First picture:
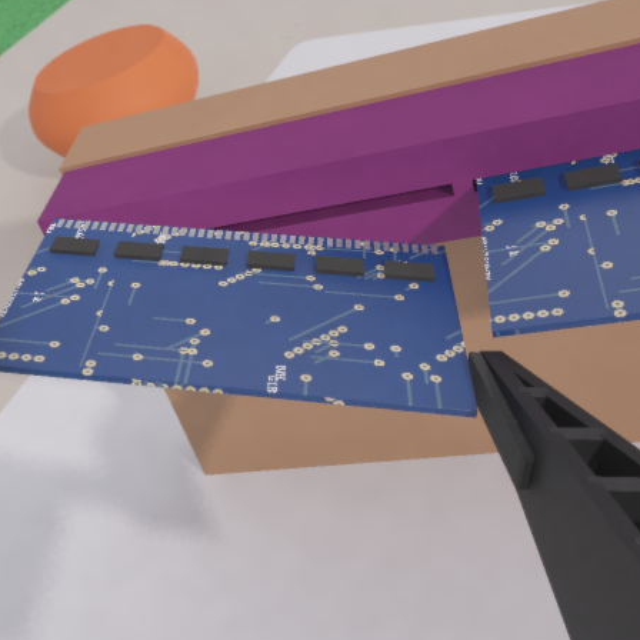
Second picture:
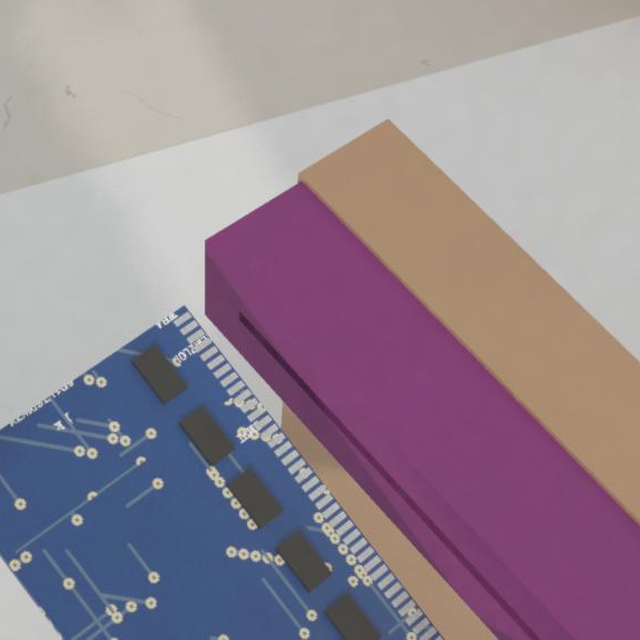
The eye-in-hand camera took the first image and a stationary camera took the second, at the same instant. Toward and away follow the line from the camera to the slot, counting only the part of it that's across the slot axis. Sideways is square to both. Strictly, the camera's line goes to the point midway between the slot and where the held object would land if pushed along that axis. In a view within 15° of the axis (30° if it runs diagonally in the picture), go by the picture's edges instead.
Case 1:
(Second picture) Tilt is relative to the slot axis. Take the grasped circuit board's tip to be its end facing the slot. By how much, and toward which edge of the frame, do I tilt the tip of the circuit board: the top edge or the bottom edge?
3° toward the bottom edge
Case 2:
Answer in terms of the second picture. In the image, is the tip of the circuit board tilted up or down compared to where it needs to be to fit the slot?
up
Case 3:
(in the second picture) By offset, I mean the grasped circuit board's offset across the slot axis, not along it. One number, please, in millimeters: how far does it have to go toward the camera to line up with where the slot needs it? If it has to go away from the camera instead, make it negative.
-6.1 mm
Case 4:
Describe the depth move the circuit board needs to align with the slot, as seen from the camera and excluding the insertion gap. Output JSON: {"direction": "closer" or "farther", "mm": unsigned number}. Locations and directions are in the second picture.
{"direction": "farther", "mm": 6.1}
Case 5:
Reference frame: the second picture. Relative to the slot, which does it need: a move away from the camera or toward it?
away
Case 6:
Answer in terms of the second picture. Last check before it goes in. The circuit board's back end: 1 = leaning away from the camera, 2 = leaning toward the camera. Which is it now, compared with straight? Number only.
2
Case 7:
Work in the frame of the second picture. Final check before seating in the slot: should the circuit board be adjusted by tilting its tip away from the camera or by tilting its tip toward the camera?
It should be adjusted by tilting its tip 7° toward the camera.
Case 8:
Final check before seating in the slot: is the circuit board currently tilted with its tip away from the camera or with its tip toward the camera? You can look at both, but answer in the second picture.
It is tilted with its tip 7° away from the camera.
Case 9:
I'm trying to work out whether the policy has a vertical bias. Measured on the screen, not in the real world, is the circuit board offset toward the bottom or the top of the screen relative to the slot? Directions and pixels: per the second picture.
Top
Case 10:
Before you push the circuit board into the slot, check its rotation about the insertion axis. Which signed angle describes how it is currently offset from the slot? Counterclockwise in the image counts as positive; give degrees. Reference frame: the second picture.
-19°
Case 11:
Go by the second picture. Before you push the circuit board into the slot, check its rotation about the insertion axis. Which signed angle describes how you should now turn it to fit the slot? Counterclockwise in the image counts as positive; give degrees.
+19°
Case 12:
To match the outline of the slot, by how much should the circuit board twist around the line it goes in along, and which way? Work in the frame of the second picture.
Anticlockwise, 19°.
